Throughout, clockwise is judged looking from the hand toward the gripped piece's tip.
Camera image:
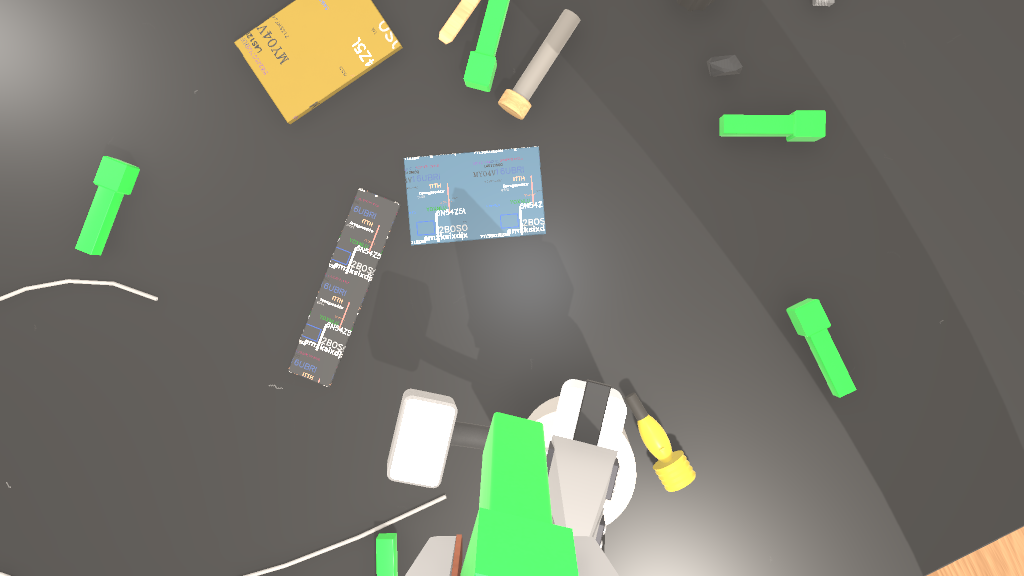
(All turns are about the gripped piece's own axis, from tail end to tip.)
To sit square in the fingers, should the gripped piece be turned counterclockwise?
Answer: Yes
